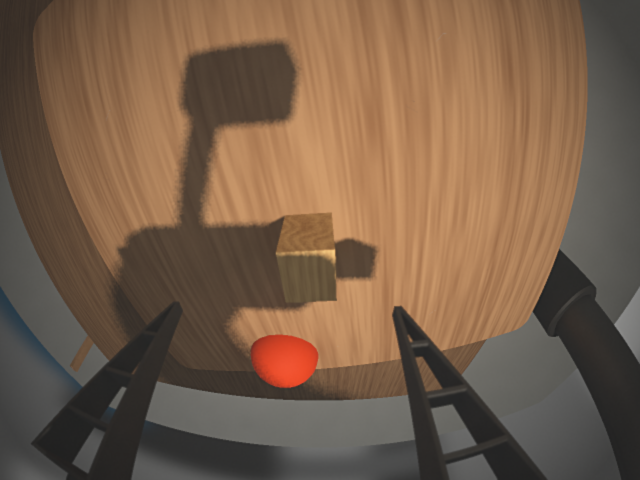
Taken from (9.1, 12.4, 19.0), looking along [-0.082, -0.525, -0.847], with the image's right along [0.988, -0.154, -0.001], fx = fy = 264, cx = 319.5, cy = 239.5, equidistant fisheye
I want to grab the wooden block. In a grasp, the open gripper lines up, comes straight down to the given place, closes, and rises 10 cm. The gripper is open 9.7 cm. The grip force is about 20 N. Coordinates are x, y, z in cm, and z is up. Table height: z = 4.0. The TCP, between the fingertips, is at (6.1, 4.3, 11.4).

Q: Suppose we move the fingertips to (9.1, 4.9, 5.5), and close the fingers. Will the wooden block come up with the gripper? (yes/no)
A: no
